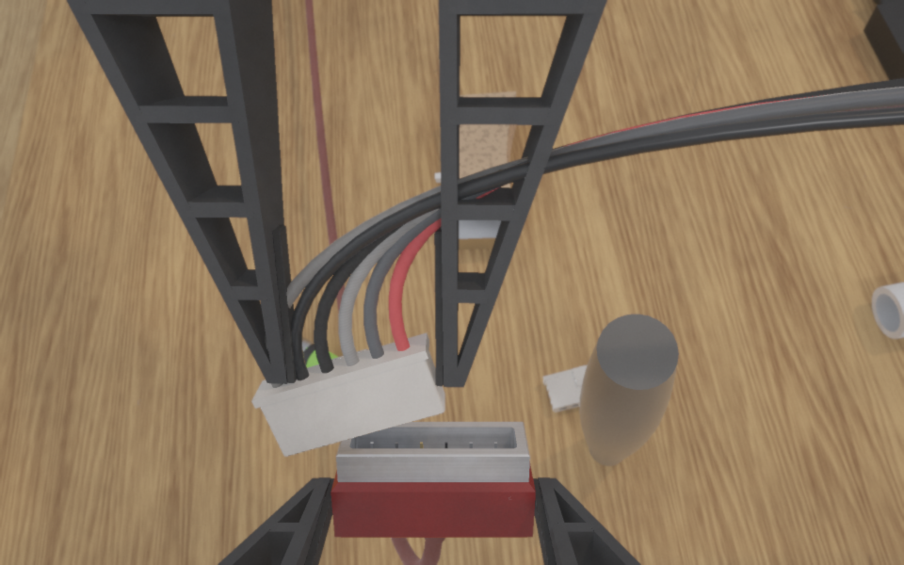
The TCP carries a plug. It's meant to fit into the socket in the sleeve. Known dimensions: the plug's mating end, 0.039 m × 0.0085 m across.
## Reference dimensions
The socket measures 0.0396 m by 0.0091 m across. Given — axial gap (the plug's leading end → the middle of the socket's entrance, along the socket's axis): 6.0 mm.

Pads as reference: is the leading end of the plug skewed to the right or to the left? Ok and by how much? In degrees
right, 18 degrees
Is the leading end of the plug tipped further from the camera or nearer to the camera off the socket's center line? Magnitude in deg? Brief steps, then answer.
Leading end at [365, 425]
10 mm back along its center line: [350, 389]
If it were straight, that would be at [363, 387]
The difference has a component of 0.7 px further from the camera
At about 2.24 px/mm, that's 0.7 / 2.24 = 0.3 mm
Its rear end leans asin(0.3 / 10) = 2° that way, so its leading end points nearer to the camera
Answer: nearer, 2 degrees
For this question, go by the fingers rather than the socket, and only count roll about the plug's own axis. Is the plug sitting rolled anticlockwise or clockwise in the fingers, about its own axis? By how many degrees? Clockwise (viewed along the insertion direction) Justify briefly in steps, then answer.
Across its leading end, its midline runs from [287, 447] to [445, 403]
Square in the fingers, that would run from [288, 444] to [445, 405]
So it's rolled about 3° anticlockwise
Answer: anticlockwise, 3 degrees
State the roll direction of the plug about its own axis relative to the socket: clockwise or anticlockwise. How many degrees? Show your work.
Across its leading end, its midline runs from [287, 447] to [445, 403]
Matched to the socket, that would run from [287, 446] to [445, 403]
So it's rolled about 0°
Answer: 0 degrees
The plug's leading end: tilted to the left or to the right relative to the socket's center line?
right
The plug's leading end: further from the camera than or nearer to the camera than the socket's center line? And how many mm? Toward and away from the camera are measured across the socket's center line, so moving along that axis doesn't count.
nearer, 2.5 mm
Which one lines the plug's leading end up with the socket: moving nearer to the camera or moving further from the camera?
further
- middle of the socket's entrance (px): [433, 437]
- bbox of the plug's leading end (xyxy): [283, 393, 445, 457]
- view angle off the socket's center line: 56 degrees
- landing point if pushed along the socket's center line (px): [366, 447]
